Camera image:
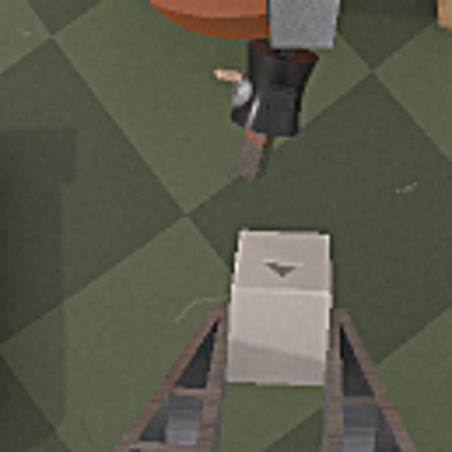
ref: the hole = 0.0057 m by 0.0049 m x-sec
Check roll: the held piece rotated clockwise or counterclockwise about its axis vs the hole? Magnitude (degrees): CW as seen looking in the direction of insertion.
Hard to tell from this view: probably between 31° clockwise and 21° counterclockwise. I'd look again from closer, or from another side.
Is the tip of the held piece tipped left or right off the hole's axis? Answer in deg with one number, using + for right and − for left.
-10
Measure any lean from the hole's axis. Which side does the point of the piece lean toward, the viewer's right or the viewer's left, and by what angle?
The viewer's left, 10°
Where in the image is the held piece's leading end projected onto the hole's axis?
x=287, y=198
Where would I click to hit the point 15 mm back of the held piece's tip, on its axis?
x=273, y=87
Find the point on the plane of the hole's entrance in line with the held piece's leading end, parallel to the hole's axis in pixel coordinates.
x=247, y=242
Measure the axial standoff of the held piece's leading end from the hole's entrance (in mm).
11.4
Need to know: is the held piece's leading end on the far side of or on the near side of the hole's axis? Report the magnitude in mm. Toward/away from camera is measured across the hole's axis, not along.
9.2 mm to the far side
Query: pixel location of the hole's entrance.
x=282, y=267
